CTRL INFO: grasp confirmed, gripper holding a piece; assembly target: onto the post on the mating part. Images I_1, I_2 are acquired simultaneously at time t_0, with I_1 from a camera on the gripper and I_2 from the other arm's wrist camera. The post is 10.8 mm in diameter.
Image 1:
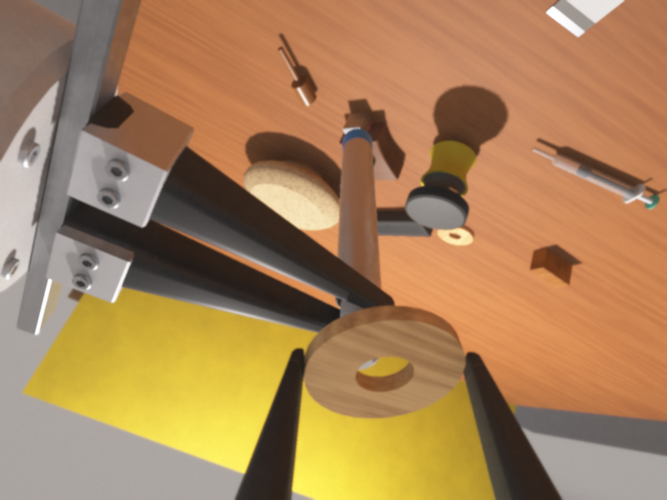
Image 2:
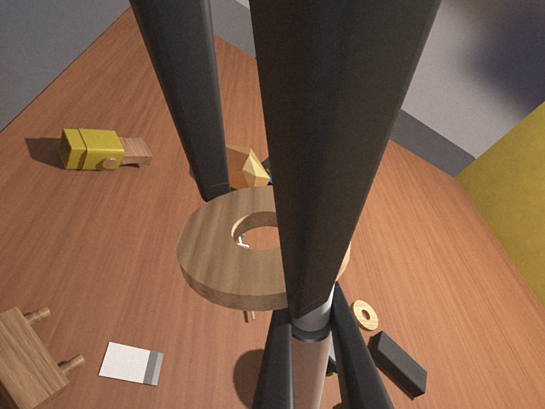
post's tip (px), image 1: (359, 361)
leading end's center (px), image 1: (381, 359)
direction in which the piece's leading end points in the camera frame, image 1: [-0.06, -0.62, 0.78]
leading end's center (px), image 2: (264, 244)
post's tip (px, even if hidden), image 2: (314, 261)
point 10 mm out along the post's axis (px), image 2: (318, 230)
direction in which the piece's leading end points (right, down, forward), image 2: [0.07, 0.83, 0.55]
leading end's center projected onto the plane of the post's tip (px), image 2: (265, 265)
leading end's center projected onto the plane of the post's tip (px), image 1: (380, 336)
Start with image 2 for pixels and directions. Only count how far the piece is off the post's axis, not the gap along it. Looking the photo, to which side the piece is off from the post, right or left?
Left
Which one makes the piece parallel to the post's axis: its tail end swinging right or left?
right
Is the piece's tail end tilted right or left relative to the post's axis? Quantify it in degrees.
left, 4 deg
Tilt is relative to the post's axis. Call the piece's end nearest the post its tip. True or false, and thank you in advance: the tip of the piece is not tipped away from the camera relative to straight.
True
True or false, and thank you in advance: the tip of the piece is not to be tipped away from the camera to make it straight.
False
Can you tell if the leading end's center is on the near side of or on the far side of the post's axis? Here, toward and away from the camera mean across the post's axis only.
near side
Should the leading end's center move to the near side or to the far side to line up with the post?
far side
